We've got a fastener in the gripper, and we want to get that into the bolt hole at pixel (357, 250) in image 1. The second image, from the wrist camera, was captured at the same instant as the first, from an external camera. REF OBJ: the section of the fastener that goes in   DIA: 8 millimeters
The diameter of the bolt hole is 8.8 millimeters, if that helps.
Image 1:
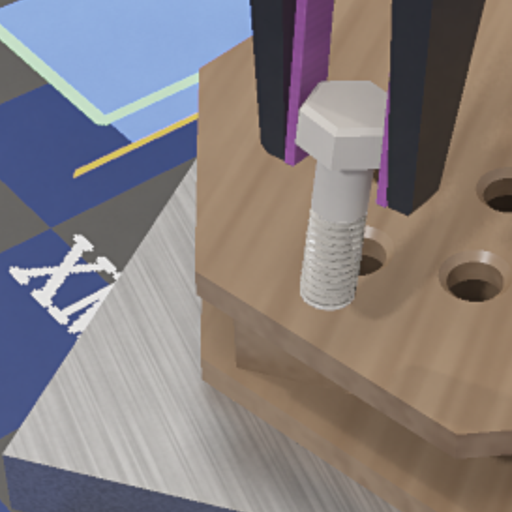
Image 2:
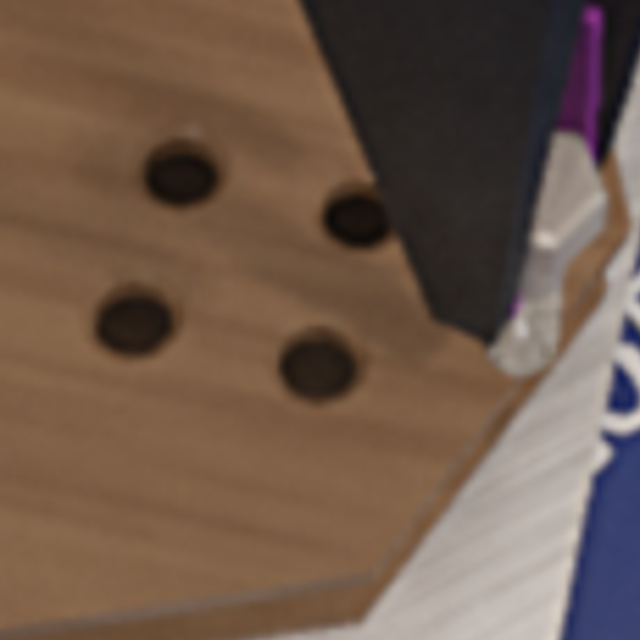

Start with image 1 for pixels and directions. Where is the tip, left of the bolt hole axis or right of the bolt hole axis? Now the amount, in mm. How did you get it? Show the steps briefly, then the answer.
Tip at (327, 293), bolt hole at (357, 250)
Gap along the axis ≈ 11.0 mm
Pushed straight in, it lands at (327, 349)
Its miss has a component of 30.5 px left
Scale that way ≈ 6.78 px/mm
Offset = 30.5 / 6.78 = 4.5 mm
Answer: 4.5 mm left
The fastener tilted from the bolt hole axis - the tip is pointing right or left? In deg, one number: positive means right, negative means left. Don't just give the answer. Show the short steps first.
Tip at (327, 293)
30 mm back along its center line: (352, 117)
If it were straight, that would be at (325, 126)
The difference has a component of 27.3 px right
At about 7.65 px/mm, that's 27.3 / 7.65 = 3.6 mm
Its top leans asin(3.6 / 30) = 7° that way, so its tip points left
Answer: -7
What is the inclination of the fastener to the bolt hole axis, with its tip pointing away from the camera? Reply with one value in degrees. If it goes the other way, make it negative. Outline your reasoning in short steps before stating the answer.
Tip at (327, 293)
30 mm back along its center line: (352, 117)
If it were straight, that would be at (325, 126)
The difference has a component of 9.7 px away from the camera
At about 4.76 px/mm, that's 9.7 / 4.76 = 2.0 mm
Its top leans asin(2.0 / 30) = 4° that way, so its tip points towards the camera
Answer: -4
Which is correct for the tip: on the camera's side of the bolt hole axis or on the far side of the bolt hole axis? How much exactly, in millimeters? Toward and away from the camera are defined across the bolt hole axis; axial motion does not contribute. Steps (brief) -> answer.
Image 1: tip at (327, 293), bolt hole at (357, 250)
Image 2: tip at (520, 343), bolt hole at (317, 358)
Let g be the gap along the axis, d the offset away from image 1's camera, and s the offset to the right in image 1
s ≈ -4.5 mm
In image 1 it looks -5.9 mm out along the axis: 0.73 g + 0.68 d + 0.01 s = -5.9
In image 2 it looks 21.0 mm across the axis (right is positive): -0.99 d - 0.14 s = 21.0
Solving: g = 11.1 mm, d = -20.6 mm
Answer: 20.6 mm to the camera's side
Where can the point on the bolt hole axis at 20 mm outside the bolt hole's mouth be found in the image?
(357, 149)
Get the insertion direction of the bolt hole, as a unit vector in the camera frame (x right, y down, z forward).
[-0.07, 0.84, 0.54]
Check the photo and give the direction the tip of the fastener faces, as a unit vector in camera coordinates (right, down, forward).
[-0.18, 0.87, 0.47]
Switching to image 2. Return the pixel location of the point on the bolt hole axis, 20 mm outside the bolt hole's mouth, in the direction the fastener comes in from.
(321, 286)
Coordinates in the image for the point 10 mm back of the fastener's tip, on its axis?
(522, 297)
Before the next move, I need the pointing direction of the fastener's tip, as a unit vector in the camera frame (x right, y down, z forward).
[-0.03, 0.53, 0.85]
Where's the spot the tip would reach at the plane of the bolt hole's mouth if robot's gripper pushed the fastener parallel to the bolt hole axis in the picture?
(508, 380)
